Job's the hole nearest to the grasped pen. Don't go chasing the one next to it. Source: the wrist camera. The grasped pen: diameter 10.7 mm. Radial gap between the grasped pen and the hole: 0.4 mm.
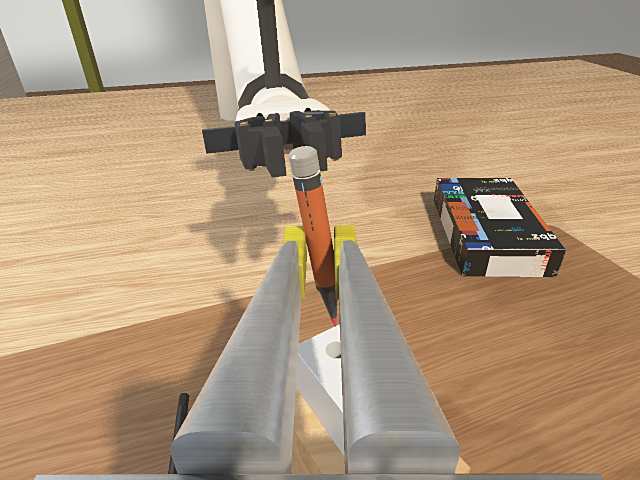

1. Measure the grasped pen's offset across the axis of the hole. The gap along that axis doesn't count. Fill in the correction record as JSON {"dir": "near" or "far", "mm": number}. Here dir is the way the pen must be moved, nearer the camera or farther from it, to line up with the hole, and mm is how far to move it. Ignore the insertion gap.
{"dir": "far", "mm": 2.2}
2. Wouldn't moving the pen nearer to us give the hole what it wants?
No
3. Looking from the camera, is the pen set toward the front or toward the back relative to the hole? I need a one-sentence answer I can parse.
It is set toward the front.
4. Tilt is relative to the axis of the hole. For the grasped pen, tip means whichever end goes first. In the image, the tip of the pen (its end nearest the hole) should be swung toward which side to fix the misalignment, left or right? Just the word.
left
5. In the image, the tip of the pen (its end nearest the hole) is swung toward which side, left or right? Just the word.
right
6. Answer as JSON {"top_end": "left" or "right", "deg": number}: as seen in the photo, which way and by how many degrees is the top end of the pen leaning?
{"top_end": "left", "deg": 8}
